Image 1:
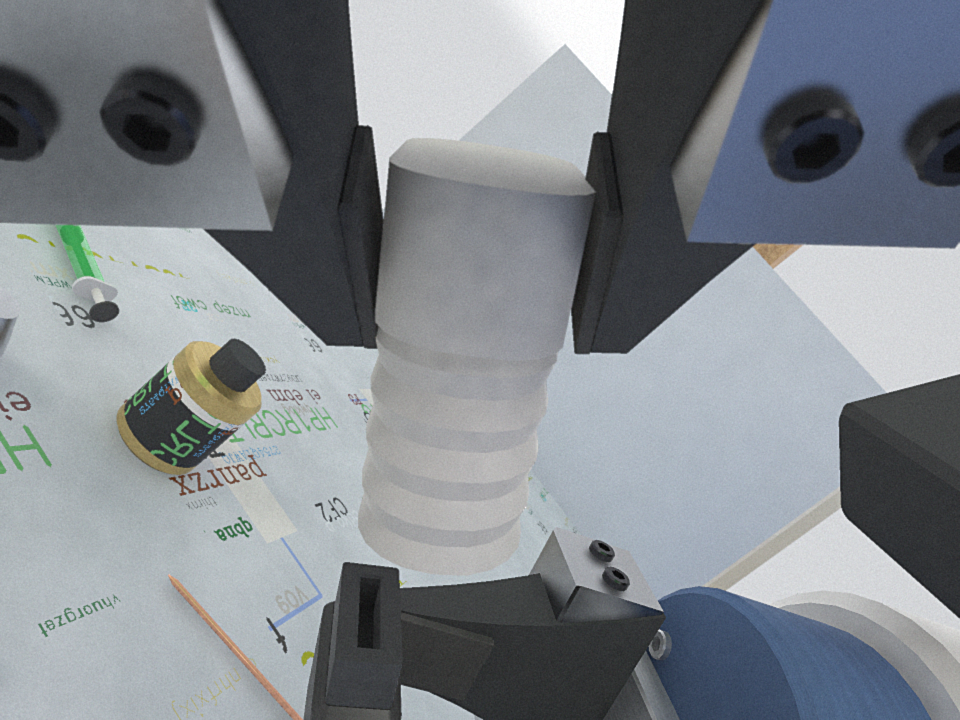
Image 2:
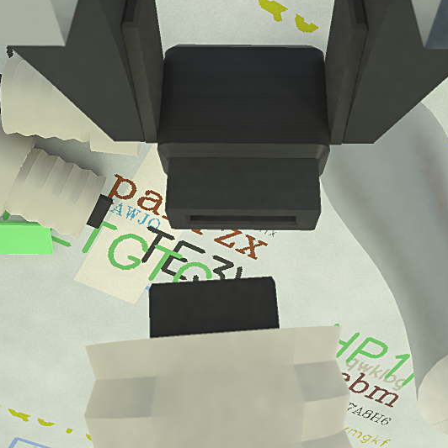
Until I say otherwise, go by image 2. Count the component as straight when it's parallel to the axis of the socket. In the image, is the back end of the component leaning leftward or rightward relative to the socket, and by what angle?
Rightward, 5°

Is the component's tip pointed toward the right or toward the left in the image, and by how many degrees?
Toward the left, 5°

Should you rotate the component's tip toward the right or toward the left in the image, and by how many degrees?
Toward the right, 5°

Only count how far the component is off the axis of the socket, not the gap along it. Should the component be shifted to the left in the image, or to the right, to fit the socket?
It should be shifted to the right.

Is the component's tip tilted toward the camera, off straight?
Yes.

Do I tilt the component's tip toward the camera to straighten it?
No.

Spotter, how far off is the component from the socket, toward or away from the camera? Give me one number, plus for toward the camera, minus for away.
+7 mm

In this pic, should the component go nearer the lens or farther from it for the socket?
Farther
